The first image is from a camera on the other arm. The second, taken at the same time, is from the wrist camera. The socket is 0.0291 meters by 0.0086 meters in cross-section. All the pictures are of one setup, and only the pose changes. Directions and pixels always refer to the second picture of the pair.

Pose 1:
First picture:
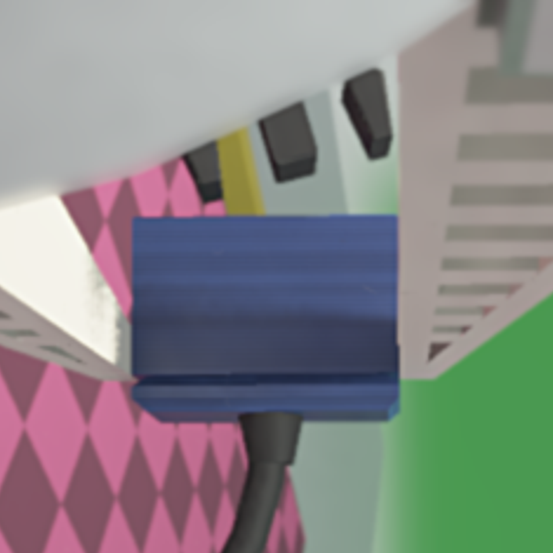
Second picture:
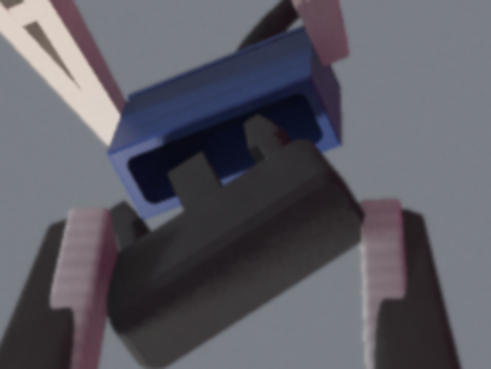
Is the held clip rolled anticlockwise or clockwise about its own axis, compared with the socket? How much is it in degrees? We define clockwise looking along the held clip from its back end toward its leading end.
Anticlockwise, 6°
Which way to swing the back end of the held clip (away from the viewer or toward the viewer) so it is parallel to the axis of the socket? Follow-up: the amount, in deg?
Away, 11°
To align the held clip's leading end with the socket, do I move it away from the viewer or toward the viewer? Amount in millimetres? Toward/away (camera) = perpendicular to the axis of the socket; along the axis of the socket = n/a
Toward, 2 mm
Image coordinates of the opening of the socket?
(224, 150)

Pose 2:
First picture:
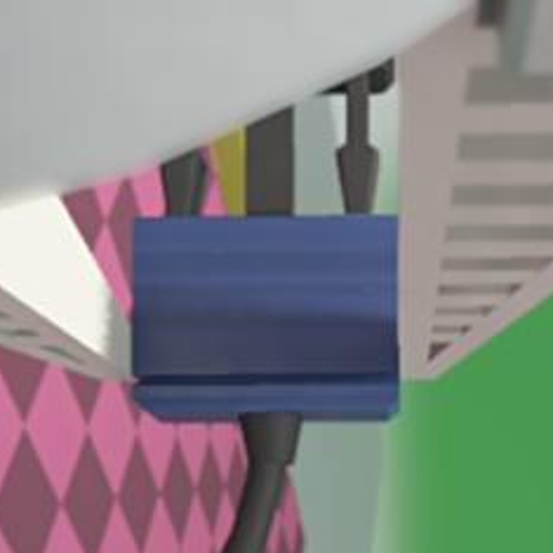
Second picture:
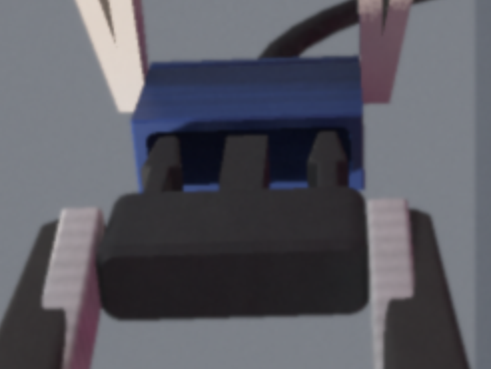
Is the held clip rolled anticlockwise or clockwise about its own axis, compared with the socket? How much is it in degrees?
0°
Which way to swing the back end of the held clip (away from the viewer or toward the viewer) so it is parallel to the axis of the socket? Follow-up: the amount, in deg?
0°
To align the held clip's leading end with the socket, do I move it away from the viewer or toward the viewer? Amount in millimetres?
0 mm
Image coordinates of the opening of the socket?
(249, 156)

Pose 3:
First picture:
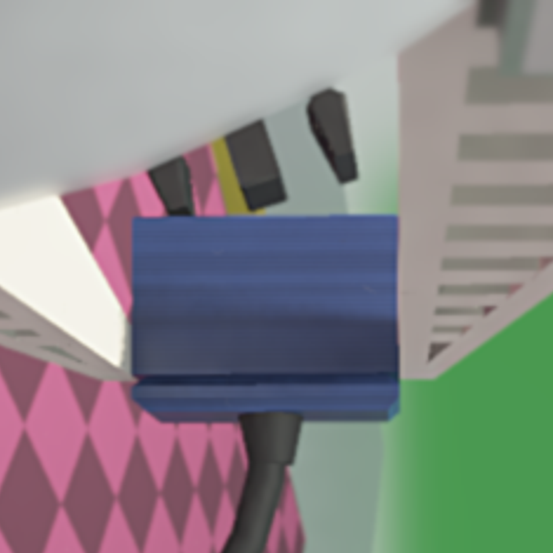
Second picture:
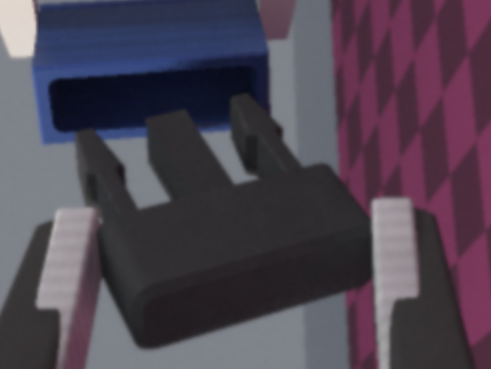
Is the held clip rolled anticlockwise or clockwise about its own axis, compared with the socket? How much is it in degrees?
Clockwise, 1°
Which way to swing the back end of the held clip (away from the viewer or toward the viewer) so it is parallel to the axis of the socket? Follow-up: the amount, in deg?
Toward, 9°
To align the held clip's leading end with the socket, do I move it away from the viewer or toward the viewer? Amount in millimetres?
Toward, 3 mm
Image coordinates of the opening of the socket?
(155, 99)

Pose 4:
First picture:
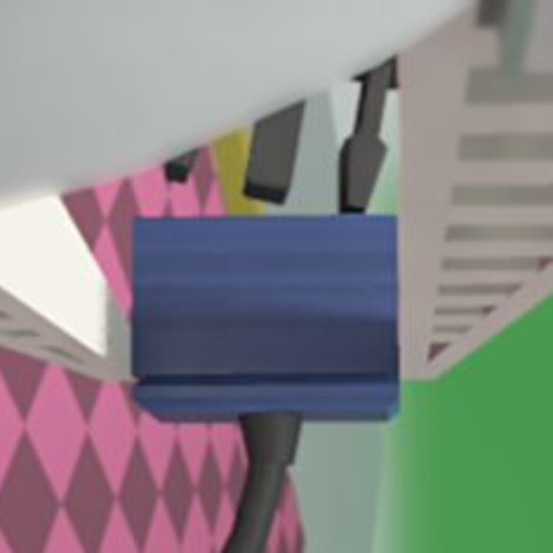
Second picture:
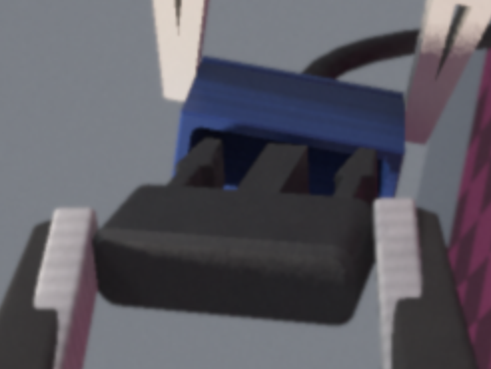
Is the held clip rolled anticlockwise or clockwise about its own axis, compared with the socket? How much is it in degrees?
Anticlockwise, 12°
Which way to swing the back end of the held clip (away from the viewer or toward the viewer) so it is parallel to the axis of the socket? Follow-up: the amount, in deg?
Away, 1°
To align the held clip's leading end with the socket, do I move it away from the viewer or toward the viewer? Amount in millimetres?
Away, 2 mm
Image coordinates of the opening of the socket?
(286, 169)

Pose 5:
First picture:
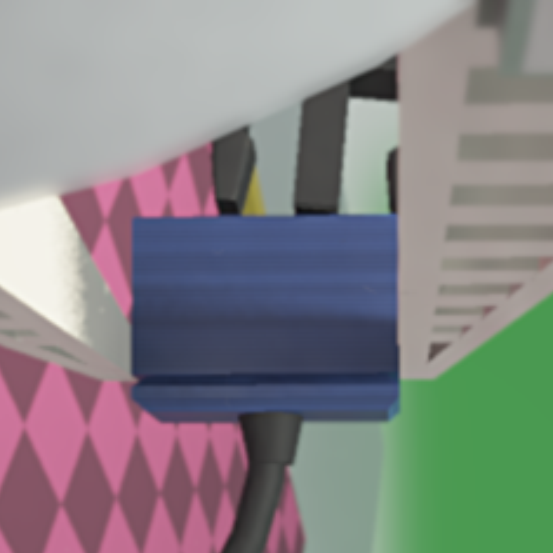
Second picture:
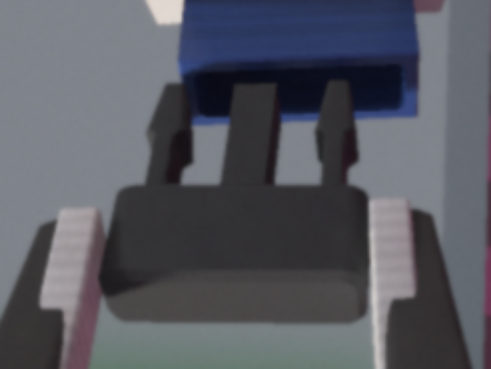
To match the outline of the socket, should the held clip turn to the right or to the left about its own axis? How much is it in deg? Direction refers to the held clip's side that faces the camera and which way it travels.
Right, 3°
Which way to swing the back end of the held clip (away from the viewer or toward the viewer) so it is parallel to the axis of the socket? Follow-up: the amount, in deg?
Toward, 4°
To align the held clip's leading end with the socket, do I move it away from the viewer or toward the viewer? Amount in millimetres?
Toward, 1 mm
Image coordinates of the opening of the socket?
(300, 91)
